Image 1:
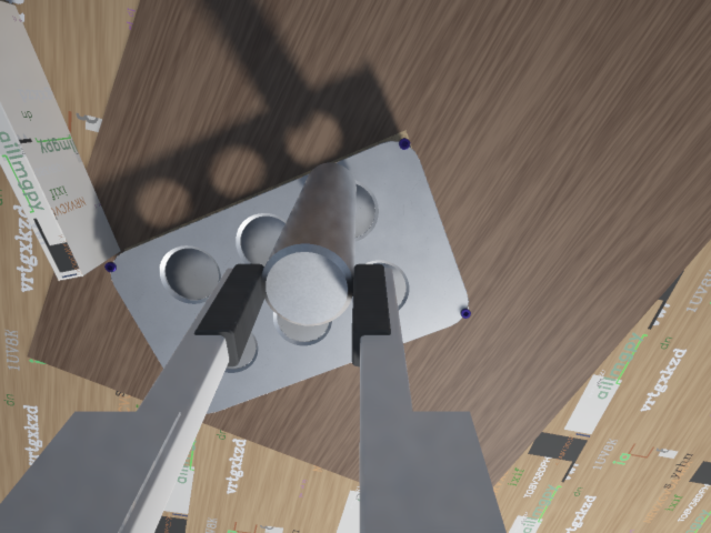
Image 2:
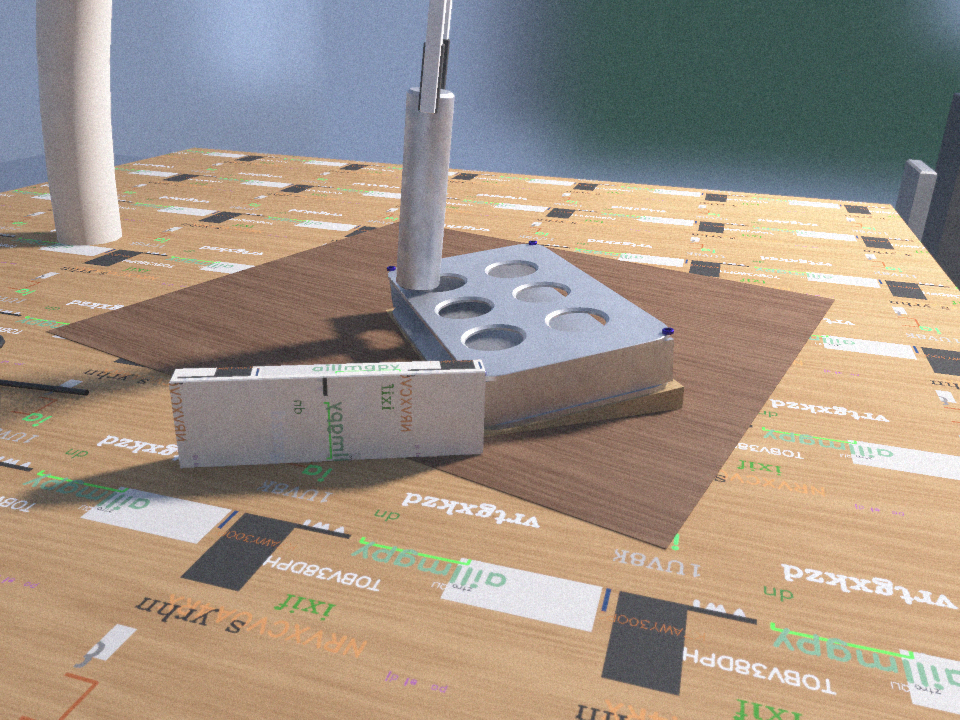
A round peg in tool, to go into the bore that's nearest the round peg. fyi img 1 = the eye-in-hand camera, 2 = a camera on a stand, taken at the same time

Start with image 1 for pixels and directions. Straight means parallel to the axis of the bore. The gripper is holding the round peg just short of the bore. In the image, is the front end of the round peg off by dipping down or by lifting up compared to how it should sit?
up
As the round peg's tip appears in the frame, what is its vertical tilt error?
Tip tilted up
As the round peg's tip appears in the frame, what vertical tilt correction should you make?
Tip tilted down
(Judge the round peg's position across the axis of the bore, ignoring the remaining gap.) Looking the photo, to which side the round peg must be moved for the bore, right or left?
Right
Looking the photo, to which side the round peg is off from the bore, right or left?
Left
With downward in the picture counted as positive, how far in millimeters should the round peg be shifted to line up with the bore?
+15.0 mm
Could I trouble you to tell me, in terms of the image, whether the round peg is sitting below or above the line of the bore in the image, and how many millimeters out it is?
Above, 15.0 mm
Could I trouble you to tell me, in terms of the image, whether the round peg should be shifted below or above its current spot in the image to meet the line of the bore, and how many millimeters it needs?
Below, 15.0 mm
